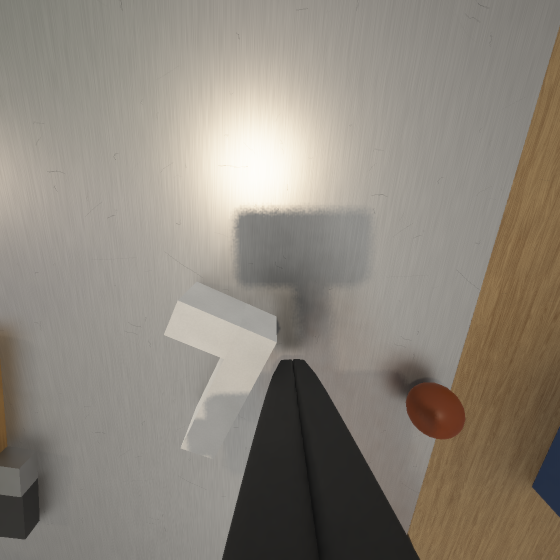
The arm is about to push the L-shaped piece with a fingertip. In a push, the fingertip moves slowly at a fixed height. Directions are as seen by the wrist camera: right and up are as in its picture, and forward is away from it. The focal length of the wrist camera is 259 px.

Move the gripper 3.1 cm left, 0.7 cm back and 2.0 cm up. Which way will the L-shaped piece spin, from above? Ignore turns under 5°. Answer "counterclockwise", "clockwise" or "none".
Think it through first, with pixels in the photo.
The push goes from (292, 362) to (238, 330).
In the photo, it goes mostly left.
The center of mass is at (224, 363). Projected to the push's height, it's at (227, 356).
The push's line passes above the center of mass.
Pushing left, above the center of mass, turns it counterclockwise.
Answer: counterclockwise

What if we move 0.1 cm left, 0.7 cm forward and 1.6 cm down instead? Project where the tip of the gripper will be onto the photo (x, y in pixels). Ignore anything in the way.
(290, 383)

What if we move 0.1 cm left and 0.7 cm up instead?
(290, 350)
